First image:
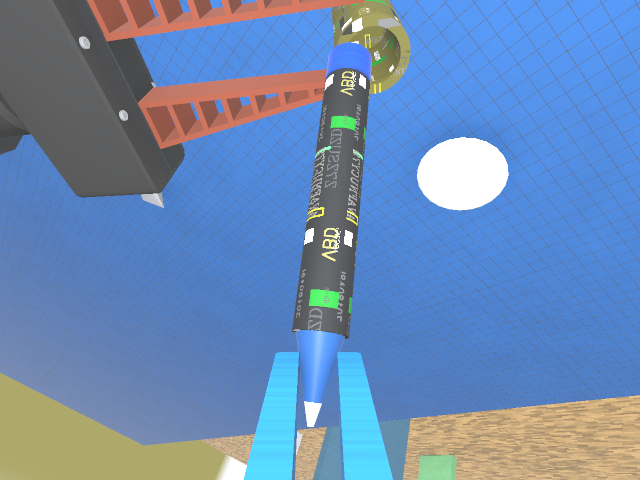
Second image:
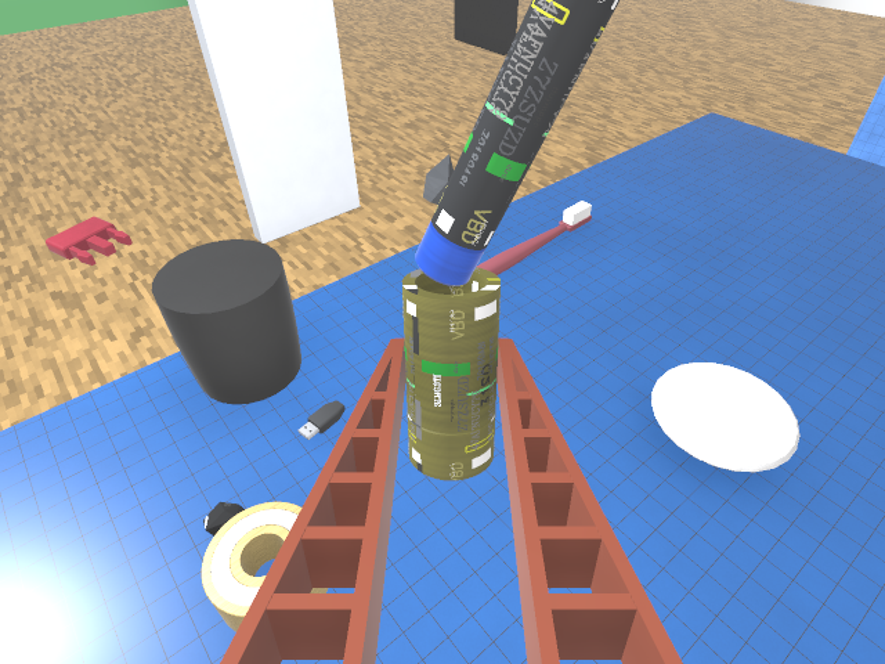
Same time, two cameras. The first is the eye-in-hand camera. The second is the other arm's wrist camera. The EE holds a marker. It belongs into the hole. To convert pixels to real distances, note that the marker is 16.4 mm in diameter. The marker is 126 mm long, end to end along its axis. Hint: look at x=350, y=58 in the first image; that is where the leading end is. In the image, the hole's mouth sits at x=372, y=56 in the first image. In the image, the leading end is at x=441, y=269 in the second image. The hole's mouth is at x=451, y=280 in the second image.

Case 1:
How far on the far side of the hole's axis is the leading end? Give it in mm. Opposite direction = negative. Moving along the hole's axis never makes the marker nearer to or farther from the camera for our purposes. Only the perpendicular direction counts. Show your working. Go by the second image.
The second image: leading end at x=441, y=269, hole at x=451, y=280
The first image: leading end at x=350, y=58, hole at x=372, y=56
Let g be the gap along the axis, d the offset away from the second image's camera, and s the offset to the right in the second image
s ≈ -3.0 mm
In the second image it looks 3.1 mm out along the axis: 0.94 g + 0.35 d = 3.1
In the first image it looks -8.0 mm across the axis (right is positive): 0.98 d - 0.2 s = -8.0
Solving: g = 6.6 mm, d = -8.8 mm
=> -8.8

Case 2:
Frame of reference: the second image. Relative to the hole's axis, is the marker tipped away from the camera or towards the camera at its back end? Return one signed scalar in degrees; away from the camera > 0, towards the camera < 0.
-11

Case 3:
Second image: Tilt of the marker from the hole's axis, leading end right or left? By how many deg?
left, 24°
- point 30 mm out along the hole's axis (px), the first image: x=381, y=88
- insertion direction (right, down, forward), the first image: [0.01, -0.70, 0.72]
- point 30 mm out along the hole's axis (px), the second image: x=451, y=177
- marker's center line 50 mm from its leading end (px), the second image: x=527, y=95
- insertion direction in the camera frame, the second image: [0.00, 0.90, 0.43]
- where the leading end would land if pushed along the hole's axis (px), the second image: x=441, y=291
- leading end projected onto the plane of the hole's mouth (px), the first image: x=349, y=52

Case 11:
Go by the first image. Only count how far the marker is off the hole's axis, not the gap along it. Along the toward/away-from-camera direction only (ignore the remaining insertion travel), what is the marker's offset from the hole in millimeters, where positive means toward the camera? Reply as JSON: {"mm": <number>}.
{"mm": 4.0}
